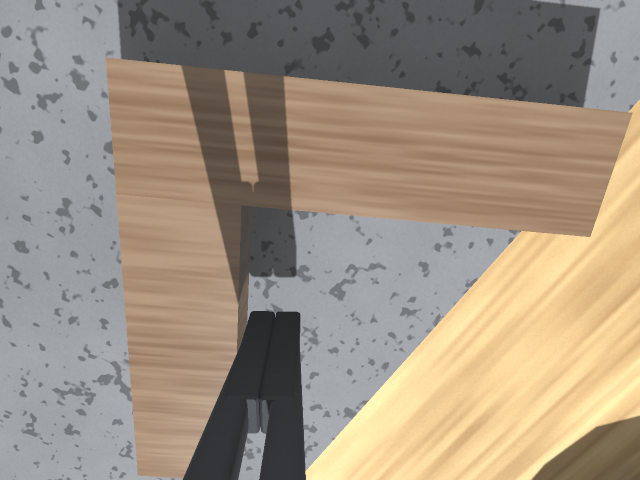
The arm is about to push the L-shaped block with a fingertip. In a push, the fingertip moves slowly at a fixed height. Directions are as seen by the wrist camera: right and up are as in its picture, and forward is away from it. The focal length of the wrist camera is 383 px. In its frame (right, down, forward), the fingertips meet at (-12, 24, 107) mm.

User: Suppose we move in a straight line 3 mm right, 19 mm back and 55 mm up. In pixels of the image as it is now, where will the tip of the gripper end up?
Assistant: (280, 107)

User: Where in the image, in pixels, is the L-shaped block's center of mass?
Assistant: (281, 241)

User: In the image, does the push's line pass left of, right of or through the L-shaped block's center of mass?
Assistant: Through it

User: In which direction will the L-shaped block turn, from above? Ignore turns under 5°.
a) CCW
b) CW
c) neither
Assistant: c
